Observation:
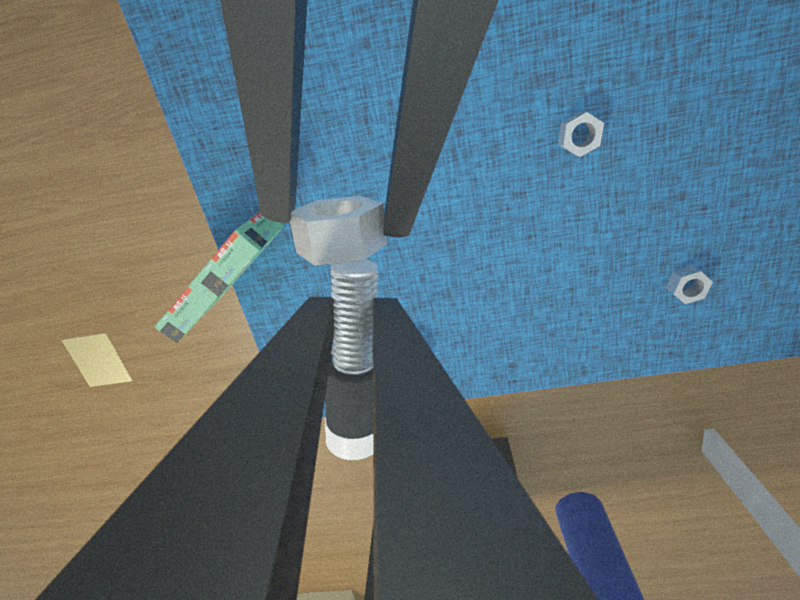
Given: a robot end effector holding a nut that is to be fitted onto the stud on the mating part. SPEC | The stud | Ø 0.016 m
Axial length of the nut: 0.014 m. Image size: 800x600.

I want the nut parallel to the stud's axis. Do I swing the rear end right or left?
Right
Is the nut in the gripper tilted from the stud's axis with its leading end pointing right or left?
Right
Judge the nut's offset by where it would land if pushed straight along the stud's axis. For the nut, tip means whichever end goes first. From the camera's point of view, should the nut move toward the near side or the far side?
Toward the near side.
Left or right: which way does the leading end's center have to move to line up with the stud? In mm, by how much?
Right, 4 mm
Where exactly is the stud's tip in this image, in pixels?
(354, 266)
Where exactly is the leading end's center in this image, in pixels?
(342, 249)
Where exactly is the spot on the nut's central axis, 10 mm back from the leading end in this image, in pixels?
(337, 219)
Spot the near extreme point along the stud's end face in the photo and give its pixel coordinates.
(354, 274)
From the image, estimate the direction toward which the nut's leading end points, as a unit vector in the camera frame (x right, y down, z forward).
[0.09, 0.89, 0.45]
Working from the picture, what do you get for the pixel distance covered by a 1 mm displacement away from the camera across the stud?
1.1
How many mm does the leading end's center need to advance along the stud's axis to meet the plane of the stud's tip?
5 mm
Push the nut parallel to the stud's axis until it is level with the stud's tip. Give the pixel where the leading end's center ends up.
(342, 263)
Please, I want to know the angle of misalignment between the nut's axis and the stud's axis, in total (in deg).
8°
